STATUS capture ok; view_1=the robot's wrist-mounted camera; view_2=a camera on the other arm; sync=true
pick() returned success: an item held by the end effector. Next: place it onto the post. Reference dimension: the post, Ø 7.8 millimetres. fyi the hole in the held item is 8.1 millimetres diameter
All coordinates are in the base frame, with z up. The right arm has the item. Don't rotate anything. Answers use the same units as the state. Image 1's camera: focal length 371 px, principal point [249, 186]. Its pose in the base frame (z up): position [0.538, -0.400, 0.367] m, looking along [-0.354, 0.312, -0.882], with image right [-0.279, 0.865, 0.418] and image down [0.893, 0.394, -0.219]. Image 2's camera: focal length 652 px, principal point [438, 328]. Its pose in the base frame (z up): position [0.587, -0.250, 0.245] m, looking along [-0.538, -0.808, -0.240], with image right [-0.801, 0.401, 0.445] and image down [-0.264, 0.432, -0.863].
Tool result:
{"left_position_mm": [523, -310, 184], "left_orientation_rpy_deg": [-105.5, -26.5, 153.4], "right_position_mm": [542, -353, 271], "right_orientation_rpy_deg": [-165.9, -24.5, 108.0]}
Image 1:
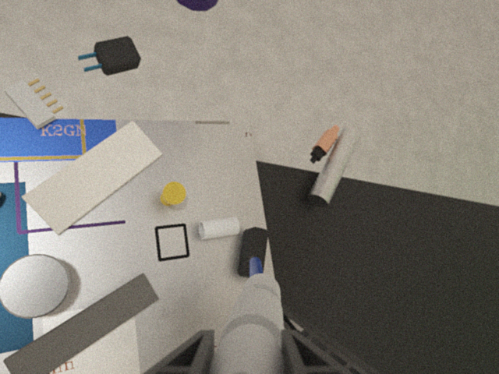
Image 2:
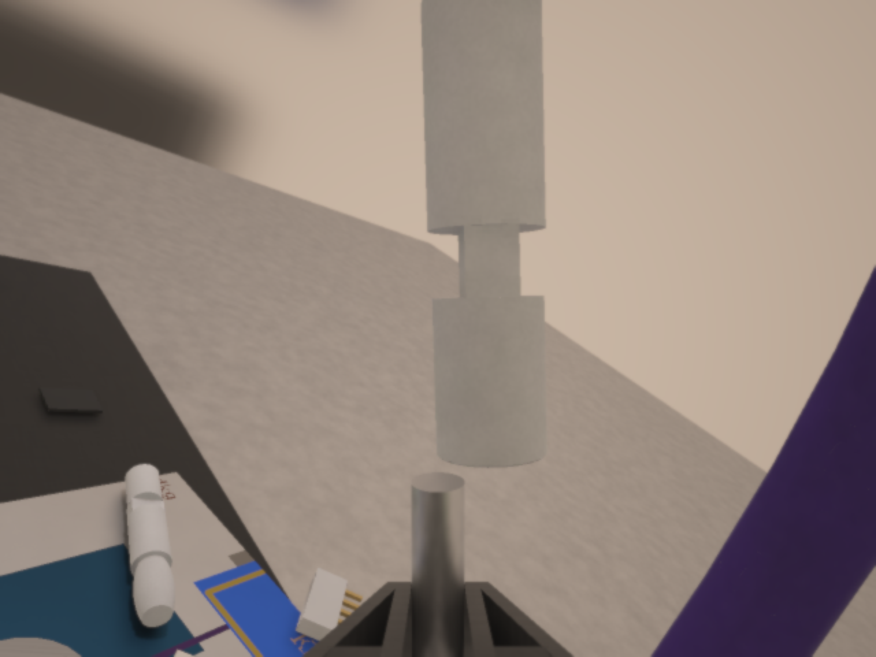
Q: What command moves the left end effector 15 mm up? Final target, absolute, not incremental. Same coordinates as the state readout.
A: [523, -310, 199]
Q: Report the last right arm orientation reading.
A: [-165.9, -24.5, 108.0]
